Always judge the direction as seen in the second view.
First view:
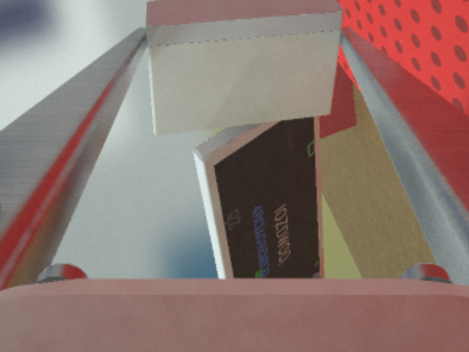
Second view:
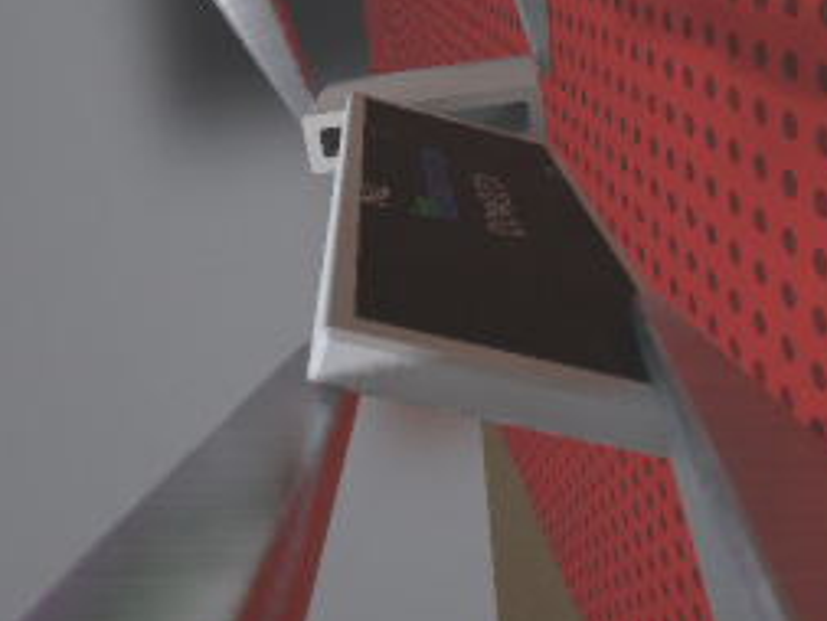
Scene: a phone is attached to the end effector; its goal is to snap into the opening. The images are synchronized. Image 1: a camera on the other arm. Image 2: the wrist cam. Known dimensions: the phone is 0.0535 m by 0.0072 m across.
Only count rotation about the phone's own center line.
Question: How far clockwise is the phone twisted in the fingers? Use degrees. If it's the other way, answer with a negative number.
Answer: 18
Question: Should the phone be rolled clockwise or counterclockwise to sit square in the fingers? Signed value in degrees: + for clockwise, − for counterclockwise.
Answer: -18
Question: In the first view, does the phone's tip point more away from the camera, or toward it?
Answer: toward
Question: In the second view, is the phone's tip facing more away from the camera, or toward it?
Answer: away
